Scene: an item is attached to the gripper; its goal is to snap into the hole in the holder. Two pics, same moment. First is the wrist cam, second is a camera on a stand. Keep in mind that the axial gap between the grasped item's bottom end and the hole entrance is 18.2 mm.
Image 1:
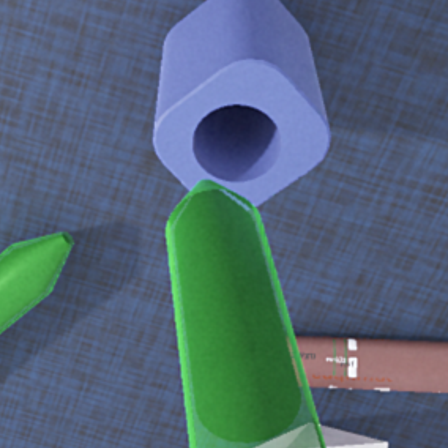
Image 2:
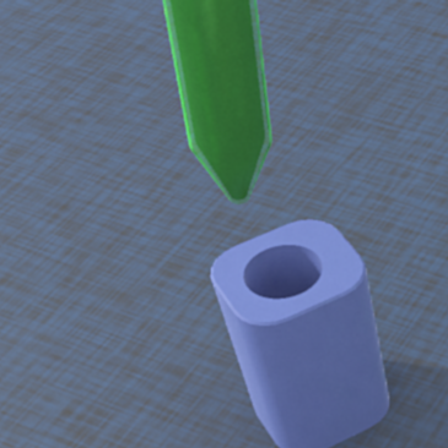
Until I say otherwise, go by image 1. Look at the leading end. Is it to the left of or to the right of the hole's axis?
left
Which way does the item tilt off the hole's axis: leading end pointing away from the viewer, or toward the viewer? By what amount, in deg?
away, 1 deg
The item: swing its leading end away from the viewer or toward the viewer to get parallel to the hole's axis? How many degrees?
toward, 1 deg
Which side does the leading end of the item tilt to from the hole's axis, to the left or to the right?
left
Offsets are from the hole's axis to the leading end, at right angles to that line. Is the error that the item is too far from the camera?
No
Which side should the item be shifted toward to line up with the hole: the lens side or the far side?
the far side
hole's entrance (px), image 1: [236, 144]
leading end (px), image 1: [206, 188]
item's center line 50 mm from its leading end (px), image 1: [245, 387]
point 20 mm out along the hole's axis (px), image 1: [239, 199]
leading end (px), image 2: [239, 197]
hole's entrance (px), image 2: [283, 271]
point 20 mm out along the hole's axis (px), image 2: [263, 195]
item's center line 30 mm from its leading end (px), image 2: [219, 63]
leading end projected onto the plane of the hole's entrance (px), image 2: [258, 266]
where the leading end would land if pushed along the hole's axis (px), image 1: [206, 138]
